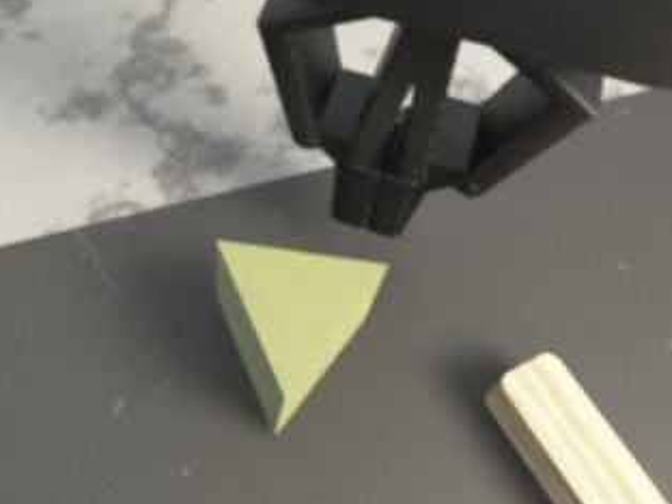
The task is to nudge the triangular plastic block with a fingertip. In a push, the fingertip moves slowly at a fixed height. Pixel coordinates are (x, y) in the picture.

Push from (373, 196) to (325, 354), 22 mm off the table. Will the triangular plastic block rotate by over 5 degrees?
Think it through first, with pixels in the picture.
In the picture, it goes mostly down.
The center of mass is at (290, 325).
The push's line passes right of the center of mass.
Pushing down, right of the center of mass, turns it clockwise.
Answer: Yes
